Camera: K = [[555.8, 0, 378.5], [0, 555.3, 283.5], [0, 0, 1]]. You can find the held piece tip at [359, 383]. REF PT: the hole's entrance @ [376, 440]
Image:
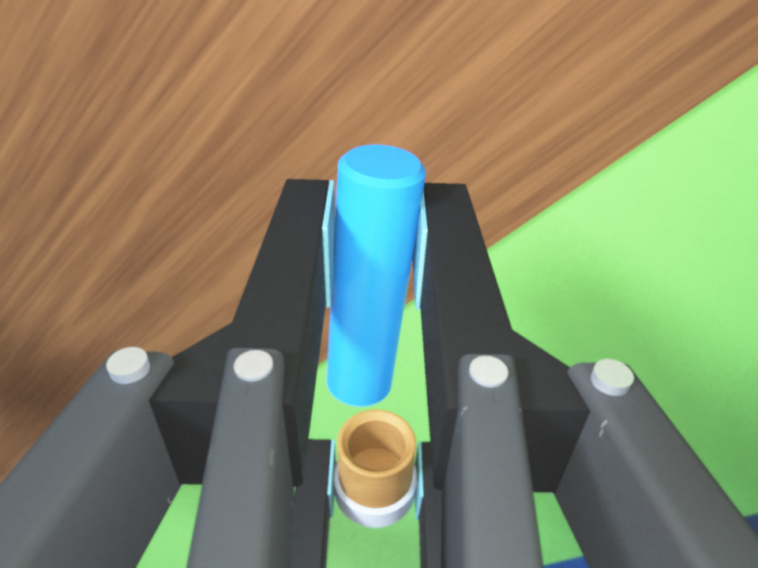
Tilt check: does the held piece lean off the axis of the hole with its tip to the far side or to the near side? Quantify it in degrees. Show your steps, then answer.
If it were straight, the held piece would be seen about 40° from end-on
It's seen about 42° from end-on
Its rear end leans 42 - 40 = 2° to the far side, so its tip points to the near side
Answer: Near side, 2 degrees
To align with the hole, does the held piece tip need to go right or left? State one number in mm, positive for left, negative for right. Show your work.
Tip at [359, 383], hole at [376, 440]
Gap along the axis ≈ 29.5 mm
Pushed straight in, it lands at [358, 453]
Its miss has a component of 17.7 px left
Scale that way ≈ 3.56 px/mm
Offset = 17.7 / 3.56 = 5.0 mm
Answer: -5.0
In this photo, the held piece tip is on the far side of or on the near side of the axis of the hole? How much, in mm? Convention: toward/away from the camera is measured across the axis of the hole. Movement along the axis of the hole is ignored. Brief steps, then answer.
Tip at [359, 383], hole at [376, 440]
Gap along the axis ≈ 29.5 mm
Pushed straight in, it lands at [358, 453]
Its miss has a component of 12.9 px to the near side
Scale that way ≈ 3.06 px/mm
Offset = 12.9 / 3.06 = 4.2 mm
Answer: Near side, 4.2 mm
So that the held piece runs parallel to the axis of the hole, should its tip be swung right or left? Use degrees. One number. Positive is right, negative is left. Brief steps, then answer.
Tip at [359, 383]
50 mm back along its center line: [378, 206]
If it were straight, that would be at [360, 208]
The difference has a component of 17.8 px right
At about 5.31 px/mm, that's 17.8 / 5.31 = 3.4 mm
Its rear end leans asin(3.4 / 50) = 4° that way, so its tip points left
Answer: 4
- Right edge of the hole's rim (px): [405, 441]
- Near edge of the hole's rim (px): [376, 466]
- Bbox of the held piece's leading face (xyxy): [331, 363, 386, 405]
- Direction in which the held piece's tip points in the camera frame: [-0.09, 0.78, 0.62]
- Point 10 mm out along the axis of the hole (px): [377, 418]
